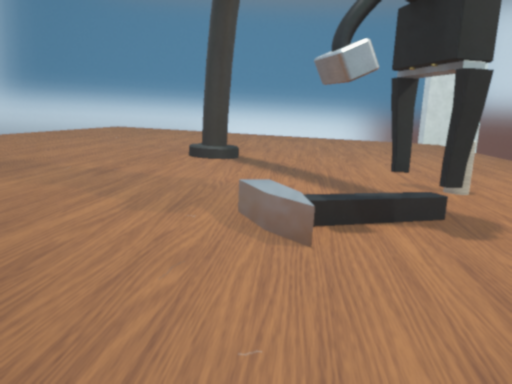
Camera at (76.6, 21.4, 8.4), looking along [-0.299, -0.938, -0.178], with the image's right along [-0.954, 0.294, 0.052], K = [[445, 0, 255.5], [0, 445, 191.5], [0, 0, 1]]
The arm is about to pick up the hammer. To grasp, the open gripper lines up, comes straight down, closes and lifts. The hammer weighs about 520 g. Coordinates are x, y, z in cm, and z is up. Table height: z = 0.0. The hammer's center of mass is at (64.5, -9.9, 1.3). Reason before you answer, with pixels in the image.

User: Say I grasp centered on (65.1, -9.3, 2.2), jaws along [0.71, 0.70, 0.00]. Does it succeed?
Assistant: Open fingertips: (254, 204) and (297, 190)
Their height above the table: 2.2 cm
Way in: clear.
The fingers overlap it by 0.6 cm from their tips.
Width at the pads: 4.4 cm
Once gripped, the pads press on it about 5° from head-on.
Weight: about 520 g
Center of mass: (282, 206), 0.8 cm horizontally from the middle of where it's gripped
The pads can hold that.
Answer: Yes
